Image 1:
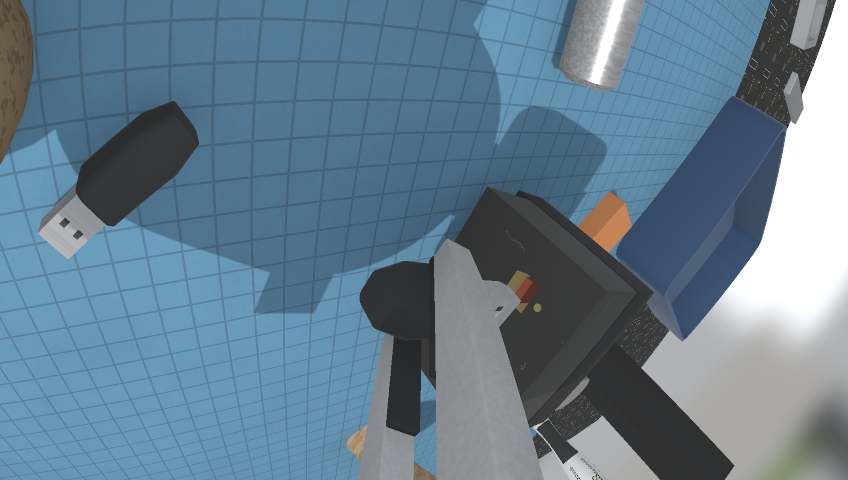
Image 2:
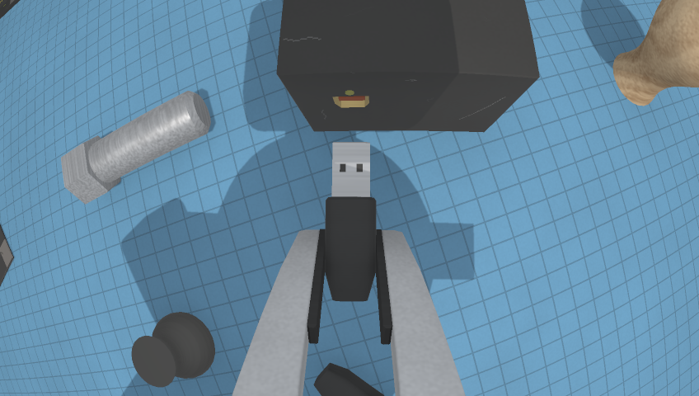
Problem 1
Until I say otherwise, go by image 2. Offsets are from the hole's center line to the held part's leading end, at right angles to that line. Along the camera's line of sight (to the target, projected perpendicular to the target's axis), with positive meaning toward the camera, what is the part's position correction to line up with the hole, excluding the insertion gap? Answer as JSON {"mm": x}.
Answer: {"mm": -4}
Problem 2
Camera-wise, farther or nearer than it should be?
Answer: Nearer
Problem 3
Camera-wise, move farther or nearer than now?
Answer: Farther
